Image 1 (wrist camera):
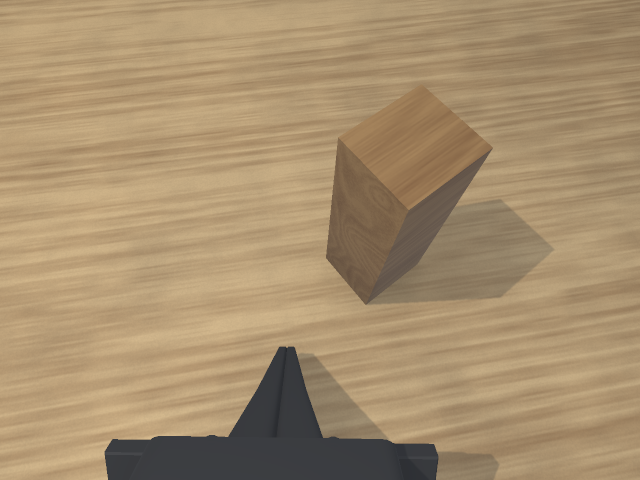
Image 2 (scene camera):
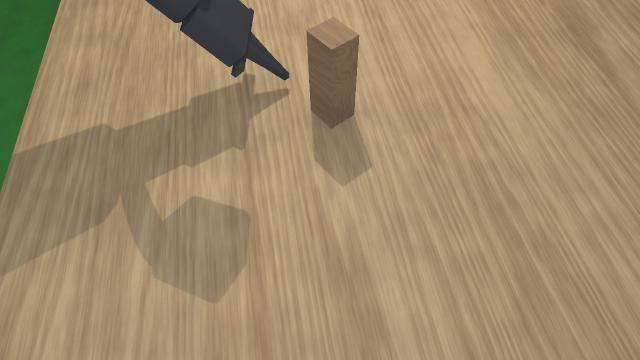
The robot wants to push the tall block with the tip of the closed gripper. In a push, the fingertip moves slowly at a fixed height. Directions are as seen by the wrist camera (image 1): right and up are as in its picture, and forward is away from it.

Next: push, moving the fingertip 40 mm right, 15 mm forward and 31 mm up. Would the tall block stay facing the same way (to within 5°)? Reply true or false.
false

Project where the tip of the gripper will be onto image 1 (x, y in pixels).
(375, 279)

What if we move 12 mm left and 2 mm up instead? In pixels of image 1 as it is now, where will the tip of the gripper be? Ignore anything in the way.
(259, 348)

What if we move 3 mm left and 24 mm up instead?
(279, 297)

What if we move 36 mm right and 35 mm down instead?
(371, 434)

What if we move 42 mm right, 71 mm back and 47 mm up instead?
(425, 247)

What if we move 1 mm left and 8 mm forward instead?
(286, 348)
